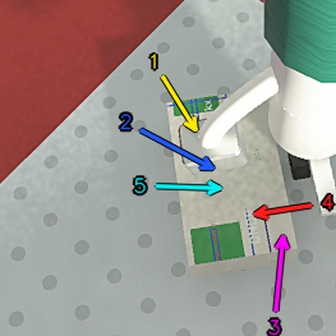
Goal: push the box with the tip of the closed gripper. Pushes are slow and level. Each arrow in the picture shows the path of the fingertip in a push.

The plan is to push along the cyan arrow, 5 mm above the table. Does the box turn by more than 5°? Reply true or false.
false
